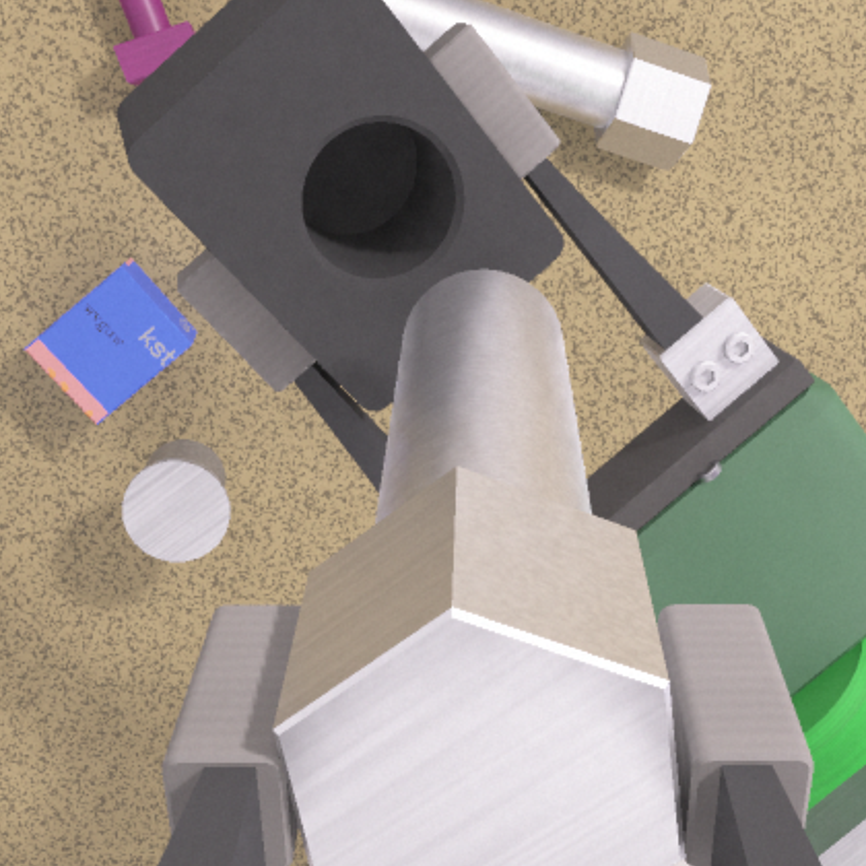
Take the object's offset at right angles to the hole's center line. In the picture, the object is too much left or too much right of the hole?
Too much right
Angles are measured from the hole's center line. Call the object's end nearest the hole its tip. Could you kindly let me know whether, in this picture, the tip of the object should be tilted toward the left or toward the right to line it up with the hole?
The tip should be tilted toward the left.
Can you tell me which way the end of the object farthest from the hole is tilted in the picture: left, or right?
Left
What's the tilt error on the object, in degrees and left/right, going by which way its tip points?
16.2° right
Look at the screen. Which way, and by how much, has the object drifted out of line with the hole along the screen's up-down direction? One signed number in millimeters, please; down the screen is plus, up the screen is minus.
+17.9 mm
